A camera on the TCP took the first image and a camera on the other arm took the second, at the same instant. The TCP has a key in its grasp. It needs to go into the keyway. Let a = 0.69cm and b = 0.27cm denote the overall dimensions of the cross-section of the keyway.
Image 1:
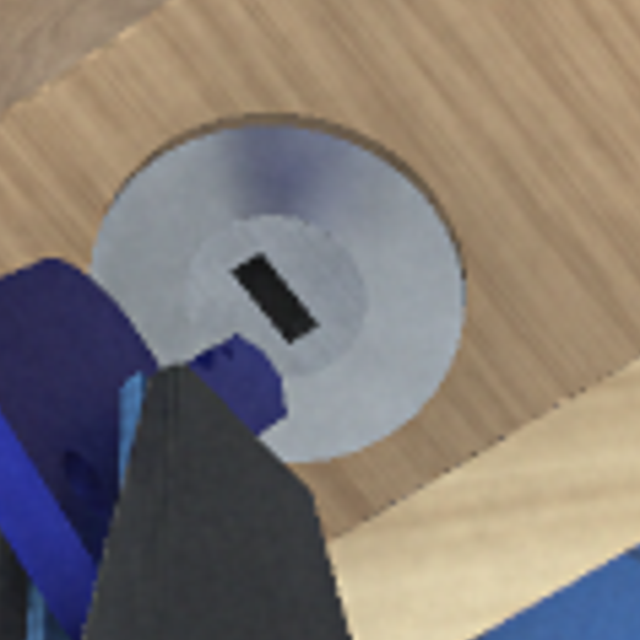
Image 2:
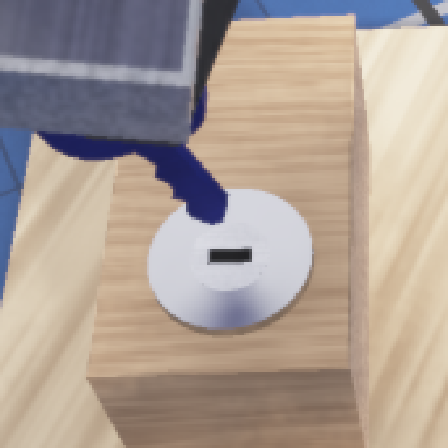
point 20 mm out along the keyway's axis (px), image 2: (207, 182)
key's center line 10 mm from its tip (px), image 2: (184, 180)
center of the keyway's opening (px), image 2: (229, 256)
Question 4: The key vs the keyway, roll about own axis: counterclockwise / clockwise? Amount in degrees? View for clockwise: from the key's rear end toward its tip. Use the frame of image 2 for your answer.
0 deg
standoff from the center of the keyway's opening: 11.1 mm
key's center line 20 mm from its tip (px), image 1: (167, 430)
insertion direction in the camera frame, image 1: [0.11, -0.36, 0.93]
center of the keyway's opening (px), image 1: (275, 298)
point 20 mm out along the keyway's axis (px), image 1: (243, 436)
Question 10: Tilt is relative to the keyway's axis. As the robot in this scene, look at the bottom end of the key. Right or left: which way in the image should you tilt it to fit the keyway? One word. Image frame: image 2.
left
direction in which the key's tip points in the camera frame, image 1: [0.27, -0.06, 0.96]
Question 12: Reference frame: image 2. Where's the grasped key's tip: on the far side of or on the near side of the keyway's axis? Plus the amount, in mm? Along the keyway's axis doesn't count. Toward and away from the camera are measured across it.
0.1 mm to the near side
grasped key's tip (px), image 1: (257, 373)
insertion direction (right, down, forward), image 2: [0.07, 0.56, 0.82]
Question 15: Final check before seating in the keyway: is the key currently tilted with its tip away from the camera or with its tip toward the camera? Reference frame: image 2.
It is tilted with its tip 8° toward the camera.
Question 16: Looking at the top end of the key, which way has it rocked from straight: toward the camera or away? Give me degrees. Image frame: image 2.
Away from the camera, 8°
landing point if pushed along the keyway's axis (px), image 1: (274, 299)
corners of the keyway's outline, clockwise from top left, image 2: (208, 249), (252, 248), (251, 262), (207, 264)
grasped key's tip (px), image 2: (218, 217)
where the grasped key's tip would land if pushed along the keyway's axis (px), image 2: (230, 256)
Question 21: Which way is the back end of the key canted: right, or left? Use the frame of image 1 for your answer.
It's canted left.
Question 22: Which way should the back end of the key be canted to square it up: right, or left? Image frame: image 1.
It should be canted right.
